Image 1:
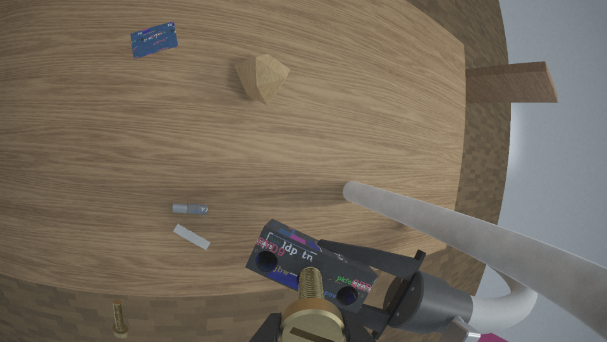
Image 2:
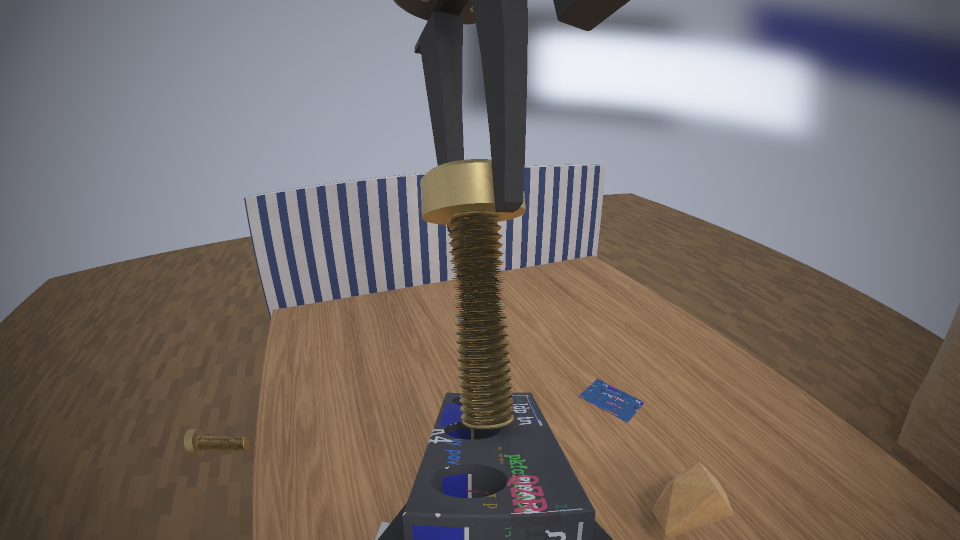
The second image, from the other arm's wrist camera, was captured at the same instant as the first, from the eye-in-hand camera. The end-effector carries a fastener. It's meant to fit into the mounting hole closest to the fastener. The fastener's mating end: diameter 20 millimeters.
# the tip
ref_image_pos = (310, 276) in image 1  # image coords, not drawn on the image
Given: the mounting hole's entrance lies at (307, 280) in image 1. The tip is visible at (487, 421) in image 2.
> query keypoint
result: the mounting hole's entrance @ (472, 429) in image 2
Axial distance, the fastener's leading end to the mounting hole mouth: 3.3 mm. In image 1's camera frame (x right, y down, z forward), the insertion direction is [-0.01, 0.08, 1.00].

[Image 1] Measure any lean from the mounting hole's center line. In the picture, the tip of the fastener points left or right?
right
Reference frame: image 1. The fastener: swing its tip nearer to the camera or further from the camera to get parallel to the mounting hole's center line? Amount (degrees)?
Further, 3 degrees
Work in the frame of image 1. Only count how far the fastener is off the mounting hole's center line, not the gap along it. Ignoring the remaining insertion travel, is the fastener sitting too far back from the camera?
No.
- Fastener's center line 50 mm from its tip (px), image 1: (311, 302)
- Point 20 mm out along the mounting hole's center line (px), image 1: (308, 288)
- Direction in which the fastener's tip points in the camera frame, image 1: [0.01, 0.02, 1.00]
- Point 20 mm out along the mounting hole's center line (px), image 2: (471, 378)
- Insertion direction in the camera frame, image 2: [0.00, 1.00, -0.07]
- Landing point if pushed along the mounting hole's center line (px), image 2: (487, 429)
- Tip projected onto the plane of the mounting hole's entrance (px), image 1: (310, 275)
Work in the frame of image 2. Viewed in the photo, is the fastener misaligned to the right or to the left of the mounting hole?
Right
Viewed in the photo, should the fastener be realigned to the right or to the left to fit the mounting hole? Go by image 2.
Left
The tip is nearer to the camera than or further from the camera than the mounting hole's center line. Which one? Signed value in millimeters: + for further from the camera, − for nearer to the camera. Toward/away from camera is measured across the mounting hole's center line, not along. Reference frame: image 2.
+0.1
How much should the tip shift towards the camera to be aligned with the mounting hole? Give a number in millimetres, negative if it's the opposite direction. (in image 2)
+0.1
